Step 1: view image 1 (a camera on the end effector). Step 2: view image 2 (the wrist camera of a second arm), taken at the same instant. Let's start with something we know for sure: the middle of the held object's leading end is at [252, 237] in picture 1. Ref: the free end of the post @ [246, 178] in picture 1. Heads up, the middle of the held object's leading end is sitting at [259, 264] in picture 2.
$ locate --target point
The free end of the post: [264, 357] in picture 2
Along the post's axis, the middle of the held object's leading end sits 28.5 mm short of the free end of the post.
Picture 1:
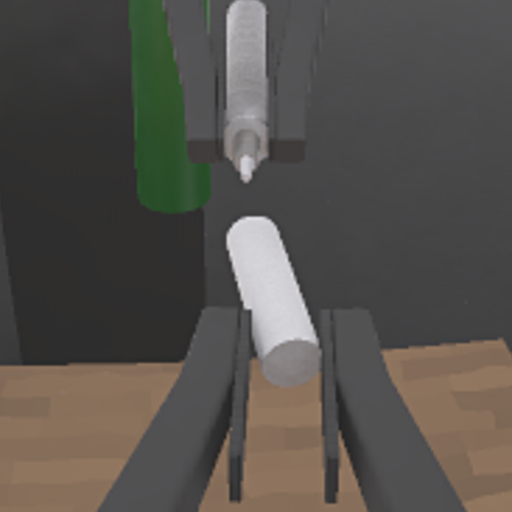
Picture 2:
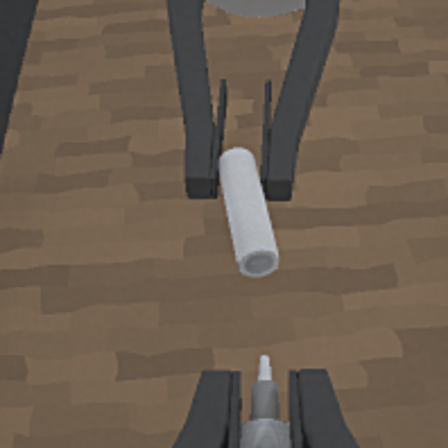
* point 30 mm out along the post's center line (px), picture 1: [246, 245]
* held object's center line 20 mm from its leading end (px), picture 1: [270, 293]
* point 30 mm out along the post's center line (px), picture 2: [263, 262]
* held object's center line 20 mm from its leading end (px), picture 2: [247, 211]
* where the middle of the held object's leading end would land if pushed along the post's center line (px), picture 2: [259, 355]
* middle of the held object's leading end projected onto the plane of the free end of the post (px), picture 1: [251, 173]
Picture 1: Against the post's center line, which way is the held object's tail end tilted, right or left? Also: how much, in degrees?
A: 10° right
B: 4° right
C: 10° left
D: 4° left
A
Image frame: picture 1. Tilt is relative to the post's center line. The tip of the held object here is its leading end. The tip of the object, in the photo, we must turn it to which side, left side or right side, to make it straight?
right
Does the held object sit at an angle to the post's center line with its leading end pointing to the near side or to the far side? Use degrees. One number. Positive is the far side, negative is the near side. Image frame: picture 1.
-2
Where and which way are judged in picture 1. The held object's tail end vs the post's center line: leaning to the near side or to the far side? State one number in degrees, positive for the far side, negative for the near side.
2
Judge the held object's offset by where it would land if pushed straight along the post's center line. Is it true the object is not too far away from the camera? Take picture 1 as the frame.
Yes
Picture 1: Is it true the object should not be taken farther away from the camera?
No
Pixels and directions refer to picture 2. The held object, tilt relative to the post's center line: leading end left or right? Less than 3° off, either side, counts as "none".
right
